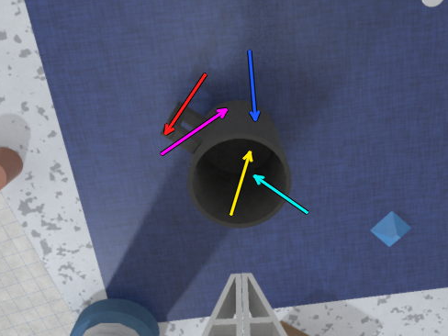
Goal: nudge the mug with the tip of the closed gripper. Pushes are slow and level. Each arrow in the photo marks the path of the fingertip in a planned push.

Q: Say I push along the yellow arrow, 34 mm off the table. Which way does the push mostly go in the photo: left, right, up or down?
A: up

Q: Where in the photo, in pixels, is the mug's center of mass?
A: (232, 150)

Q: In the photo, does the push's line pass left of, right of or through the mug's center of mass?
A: Right of it

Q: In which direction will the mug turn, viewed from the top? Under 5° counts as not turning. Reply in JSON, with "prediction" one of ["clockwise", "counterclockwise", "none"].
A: {"prediction": "counterclockwise"}
